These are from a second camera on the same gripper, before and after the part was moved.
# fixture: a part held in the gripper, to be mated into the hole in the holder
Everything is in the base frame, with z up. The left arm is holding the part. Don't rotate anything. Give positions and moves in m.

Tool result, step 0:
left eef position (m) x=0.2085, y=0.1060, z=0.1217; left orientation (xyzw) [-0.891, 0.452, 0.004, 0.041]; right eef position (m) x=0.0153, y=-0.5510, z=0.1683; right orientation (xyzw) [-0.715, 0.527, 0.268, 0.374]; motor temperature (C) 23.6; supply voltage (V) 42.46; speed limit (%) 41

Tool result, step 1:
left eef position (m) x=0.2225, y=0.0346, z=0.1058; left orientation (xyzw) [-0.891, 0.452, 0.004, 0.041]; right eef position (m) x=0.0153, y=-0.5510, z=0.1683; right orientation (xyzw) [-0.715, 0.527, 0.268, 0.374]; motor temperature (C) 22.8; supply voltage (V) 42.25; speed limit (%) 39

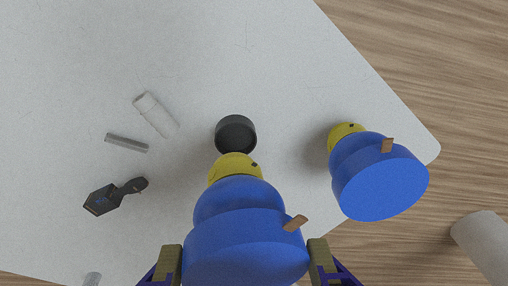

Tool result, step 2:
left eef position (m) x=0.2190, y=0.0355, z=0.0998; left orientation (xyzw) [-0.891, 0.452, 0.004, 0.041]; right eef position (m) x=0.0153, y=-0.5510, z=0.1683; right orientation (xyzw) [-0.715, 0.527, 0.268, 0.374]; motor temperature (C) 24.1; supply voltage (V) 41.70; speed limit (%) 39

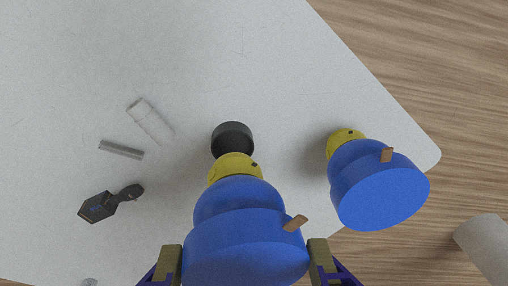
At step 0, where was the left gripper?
x=0.2085, y=0.1060, z=0.1217
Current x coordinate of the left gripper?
0.2190 m
